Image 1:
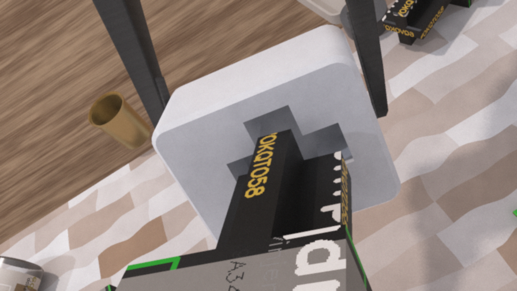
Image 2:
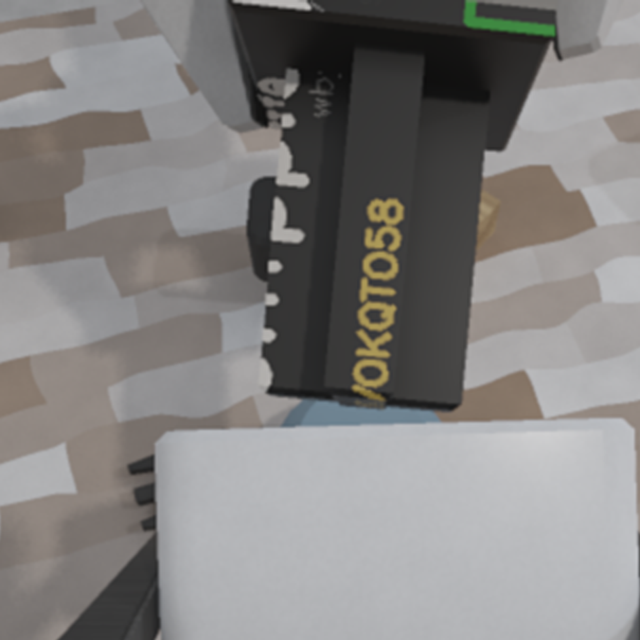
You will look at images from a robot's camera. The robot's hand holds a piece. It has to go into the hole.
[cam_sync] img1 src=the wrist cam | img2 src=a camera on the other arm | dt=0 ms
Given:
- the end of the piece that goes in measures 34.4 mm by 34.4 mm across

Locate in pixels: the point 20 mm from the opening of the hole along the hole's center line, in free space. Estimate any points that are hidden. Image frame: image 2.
(361, 313)

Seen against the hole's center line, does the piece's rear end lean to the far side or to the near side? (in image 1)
Far side

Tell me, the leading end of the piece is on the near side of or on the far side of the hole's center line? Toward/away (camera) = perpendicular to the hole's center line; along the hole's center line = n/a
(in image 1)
Far side

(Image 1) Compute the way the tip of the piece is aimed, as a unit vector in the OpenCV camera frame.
[0.15, -0.54, 0.83]

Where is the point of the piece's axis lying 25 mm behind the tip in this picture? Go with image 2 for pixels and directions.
(373, 260)

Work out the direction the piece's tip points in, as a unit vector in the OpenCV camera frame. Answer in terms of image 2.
[-0.09, 1.00, 0.00]

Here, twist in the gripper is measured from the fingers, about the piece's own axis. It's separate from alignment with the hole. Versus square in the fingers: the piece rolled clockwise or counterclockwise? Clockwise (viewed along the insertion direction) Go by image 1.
Counterclockwise

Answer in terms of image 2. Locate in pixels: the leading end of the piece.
(360, 403)

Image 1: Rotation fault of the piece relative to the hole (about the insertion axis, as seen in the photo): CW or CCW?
CW

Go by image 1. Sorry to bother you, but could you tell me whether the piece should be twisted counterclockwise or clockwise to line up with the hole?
Counterclockwise

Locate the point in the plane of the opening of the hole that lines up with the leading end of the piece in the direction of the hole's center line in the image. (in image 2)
(361, 430)

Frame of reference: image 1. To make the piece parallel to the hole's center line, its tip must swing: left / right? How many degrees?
7 deg left

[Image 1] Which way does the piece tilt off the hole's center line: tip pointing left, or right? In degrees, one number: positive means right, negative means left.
7

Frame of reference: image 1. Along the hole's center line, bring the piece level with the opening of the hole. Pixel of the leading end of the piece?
(293, 167)

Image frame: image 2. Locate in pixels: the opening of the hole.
(364, 429)

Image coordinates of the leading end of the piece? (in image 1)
(294, 175)

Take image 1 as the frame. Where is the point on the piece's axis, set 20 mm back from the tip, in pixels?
(287, 216)

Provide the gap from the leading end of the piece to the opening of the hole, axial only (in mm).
4.7

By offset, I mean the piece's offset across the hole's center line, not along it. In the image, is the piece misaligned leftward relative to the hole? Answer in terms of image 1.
No

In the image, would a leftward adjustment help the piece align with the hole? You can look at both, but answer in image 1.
Yes

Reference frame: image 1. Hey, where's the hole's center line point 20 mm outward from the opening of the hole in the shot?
(290, 199)

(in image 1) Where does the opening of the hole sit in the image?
(289, 162)

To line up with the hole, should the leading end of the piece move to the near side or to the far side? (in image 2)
Near side

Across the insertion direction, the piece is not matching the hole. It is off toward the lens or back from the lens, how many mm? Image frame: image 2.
Back from the lens, 2.1 mm.
